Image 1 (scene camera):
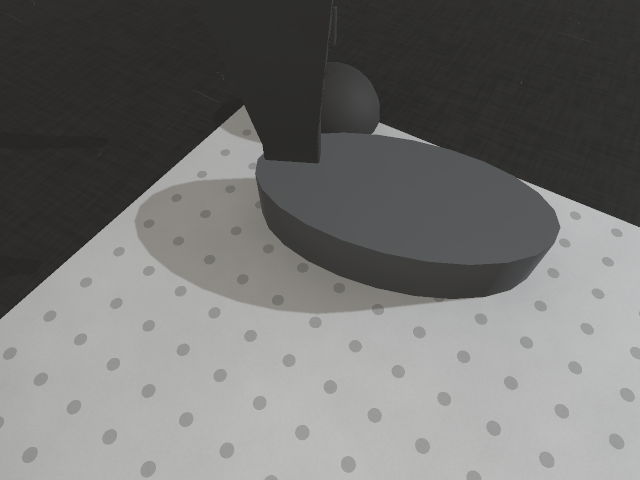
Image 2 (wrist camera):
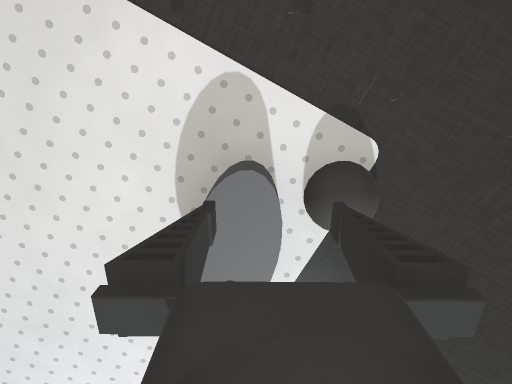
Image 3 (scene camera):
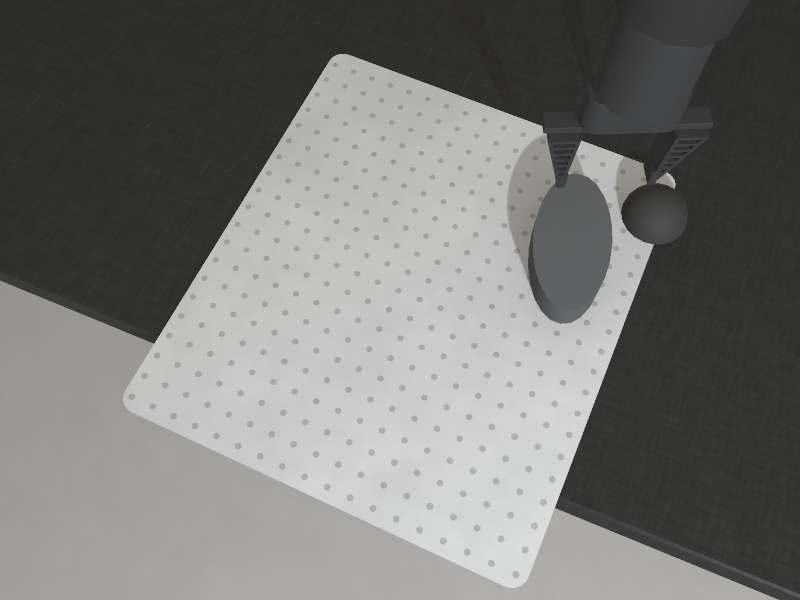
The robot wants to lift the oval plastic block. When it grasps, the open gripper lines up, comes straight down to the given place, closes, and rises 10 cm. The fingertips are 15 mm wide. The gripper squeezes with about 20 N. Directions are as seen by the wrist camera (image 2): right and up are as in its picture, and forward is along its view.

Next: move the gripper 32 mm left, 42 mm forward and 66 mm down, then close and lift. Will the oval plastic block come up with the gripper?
No.

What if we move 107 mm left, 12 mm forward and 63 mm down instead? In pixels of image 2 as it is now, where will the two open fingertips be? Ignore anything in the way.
(34, 323) and (141, 324)

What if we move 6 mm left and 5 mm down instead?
(204, 225) and (319, 226)
